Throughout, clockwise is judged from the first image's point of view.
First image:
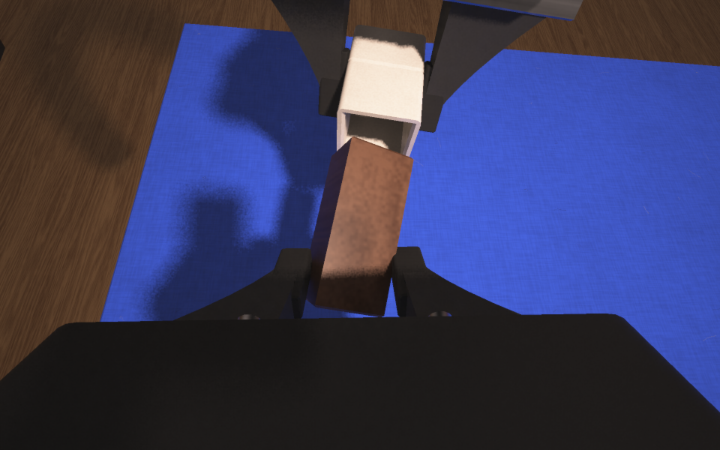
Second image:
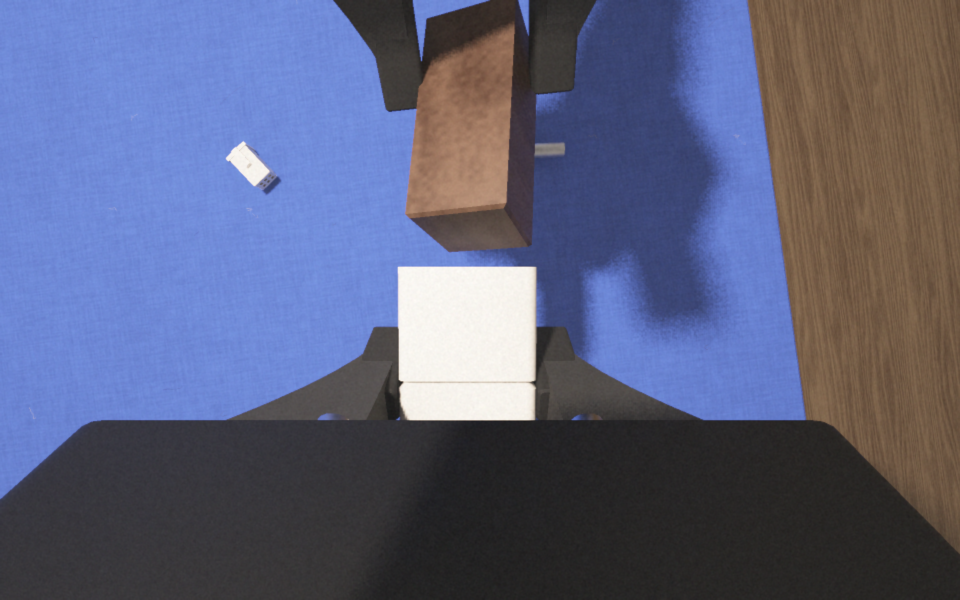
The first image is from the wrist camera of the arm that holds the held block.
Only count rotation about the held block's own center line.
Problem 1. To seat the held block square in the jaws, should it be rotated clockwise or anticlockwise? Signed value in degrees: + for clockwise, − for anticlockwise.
-22
